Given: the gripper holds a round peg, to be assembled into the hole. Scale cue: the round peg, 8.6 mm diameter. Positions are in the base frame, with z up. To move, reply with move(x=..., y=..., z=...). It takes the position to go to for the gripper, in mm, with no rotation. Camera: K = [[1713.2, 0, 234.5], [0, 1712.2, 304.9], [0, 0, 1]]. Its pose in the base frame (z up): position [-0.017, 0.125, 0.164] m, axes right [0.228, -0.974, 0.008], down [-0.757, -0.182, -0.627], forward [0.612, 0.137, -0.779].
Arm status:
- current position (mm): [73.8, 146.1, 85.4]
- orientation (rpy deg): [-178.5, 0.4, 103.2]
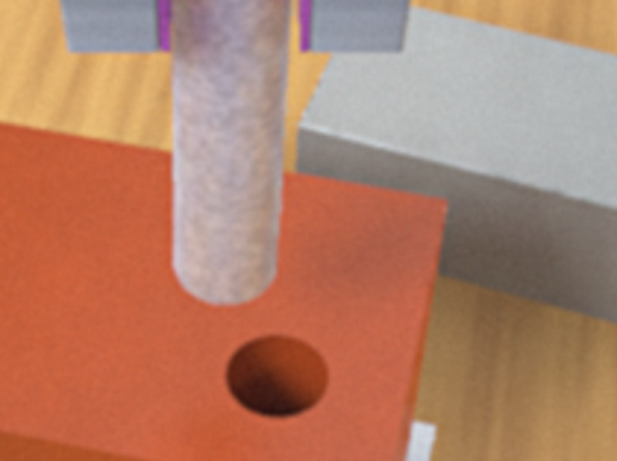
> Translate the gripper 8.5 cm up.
move(x=73.8, y=146.1, z=170.4)
